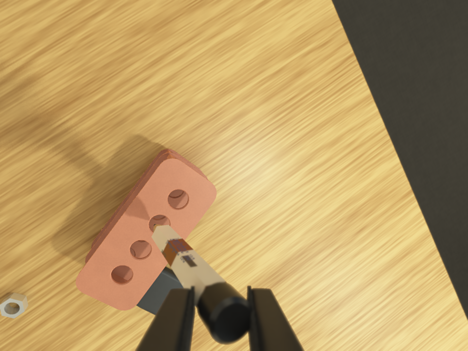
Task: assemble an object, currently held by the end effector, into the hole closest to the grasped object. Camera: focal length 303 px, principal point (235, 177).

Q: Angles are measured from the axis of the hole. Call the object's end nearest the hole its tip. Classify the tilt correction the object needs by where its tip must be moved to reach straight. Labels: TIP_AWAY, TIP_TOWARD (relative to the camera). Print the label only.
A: TIP_TOWARD
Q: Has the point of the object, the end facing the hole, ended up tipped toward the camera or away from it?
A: Away from it
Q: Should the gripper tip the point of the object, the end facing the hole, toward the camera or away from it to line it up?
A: Toward the camera
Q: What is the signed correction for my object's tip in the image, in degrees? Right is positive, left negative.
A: 9°
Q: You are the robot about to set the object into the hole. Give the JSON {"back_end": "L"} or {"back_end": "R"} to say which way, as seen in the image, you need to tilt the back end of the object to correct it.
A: {"back_end": "L"}
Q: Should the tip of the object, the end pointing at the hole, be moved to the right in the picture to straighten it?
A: Yes
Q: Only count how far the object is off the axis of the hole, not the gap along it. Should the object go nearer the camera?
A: No
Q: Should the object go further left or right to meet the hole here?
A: right
